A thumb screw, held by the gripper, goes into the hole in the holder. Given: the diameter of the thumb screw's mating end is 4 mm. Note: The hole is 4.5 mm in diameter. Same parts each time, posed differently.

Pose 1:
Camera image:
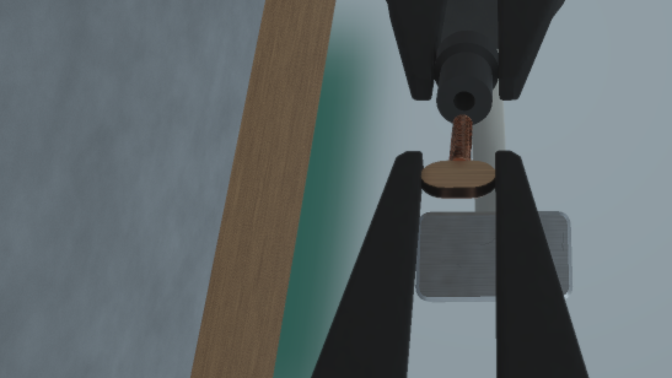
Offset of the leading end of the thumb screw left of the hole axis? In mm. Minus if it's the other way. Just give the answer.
0
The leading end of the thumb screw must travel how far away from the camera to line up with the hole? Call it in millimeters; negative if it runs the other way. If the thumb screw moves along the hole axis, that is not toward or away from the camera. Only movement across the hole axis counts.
0
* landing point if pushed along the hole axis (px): x=464, y=101
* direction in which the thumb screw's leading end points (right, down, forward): [-0.02, -0.38, 0.93]

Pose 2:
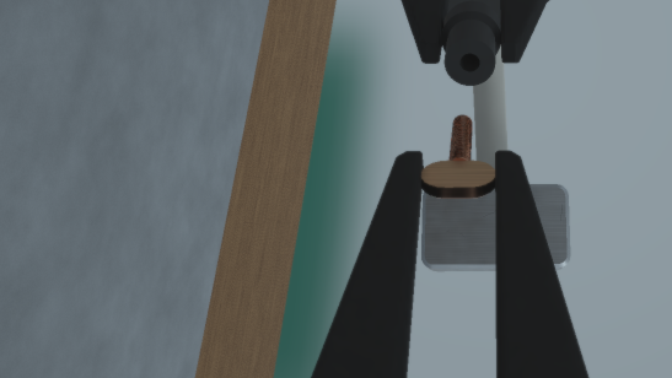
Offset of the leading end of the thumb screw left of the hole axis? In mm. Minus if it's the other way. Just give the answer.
1
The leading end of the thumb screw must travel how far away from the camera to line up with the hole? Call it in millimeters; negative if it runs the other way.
-1
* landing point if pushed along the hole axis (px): x=466, y=67
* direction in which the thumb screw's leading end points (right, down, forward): [-0.02, -0.38, 0.93]

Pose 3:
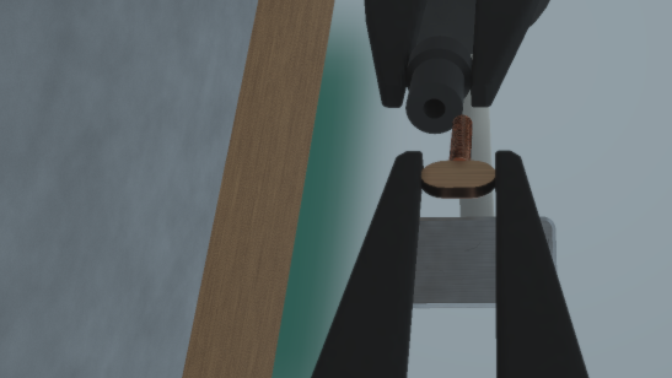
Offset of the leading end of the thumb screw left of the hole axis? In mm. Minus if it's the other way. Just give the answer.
-6
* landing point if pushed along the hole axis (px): x=463, y=108
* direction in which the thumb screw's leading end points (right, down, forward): [-0.02, -0.38, 0.93]

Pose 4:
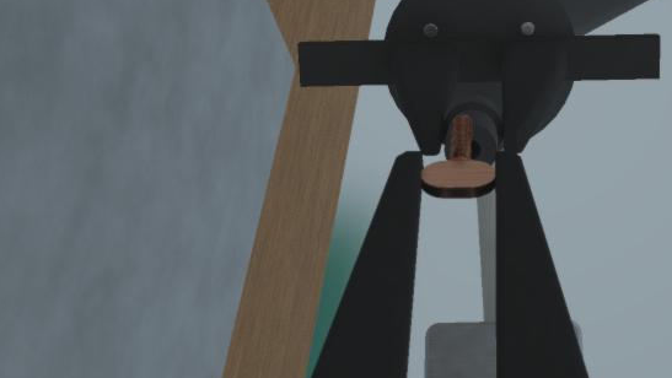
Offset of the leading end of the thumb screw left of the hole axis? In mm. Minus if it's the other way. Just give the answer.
2
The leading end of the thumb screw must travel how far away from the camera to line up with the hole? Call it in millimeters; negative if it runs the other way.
10
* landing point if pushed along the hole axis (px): x=465, y=102
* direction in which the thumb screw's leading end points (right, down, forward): [-0.02, -0.38, 0.93]

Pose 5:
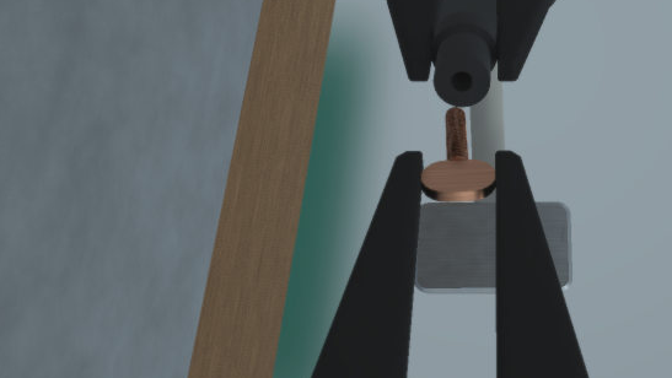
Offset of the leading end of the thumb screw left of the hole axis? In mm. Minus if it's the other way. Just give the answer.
1
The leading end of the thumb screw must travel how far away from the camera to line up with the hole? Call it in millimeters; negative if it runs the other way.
-3
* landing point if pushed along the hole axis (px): x=457, y=96
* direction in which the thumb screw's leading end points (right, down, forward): [-0.08, -0.47, 0.88]

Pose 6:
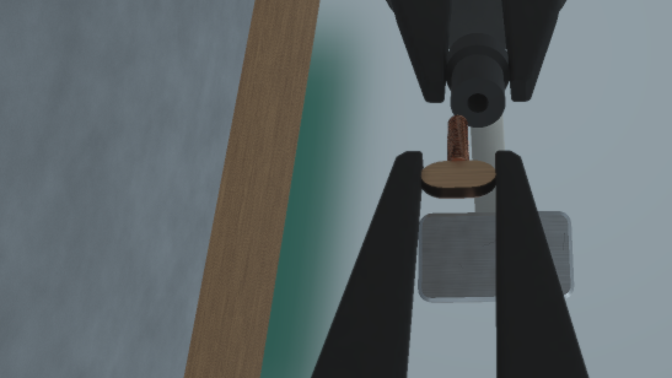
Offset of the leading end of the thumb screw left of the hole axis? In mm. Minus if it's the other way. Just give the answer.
4
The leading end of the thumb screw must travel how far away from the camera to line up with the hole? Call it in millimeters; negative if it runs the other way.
1
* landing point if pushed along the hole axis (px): x=458, y=98
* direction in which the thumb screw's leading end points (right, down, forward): [-0.06, -0.38, 0.92]

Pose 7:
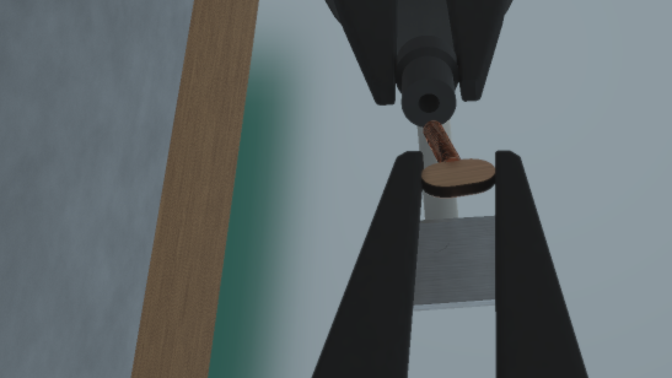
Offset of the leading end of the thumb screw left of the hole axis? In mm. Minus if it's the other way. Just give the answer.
0
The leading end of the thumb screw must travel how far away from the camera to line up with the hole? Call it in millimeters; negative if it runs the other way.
1
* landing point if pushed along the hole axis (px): x=430, y=98
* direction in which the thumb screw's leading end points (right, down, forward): [-0.30, -0.31, 0.90]

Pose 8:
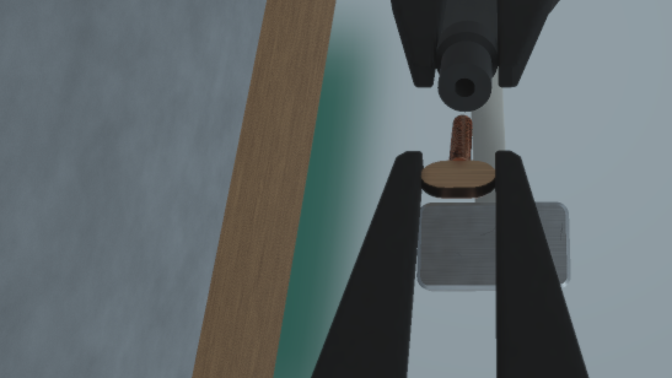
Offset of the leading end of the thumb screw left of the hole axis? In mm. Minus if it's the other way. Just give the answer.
0
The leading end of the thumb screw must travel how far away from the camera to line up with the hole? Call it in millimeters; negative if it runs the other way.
0
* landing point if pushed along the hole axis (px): x=465, y=87
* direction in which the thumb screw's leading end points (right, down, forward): [-0.02, -0.38, 0.93]
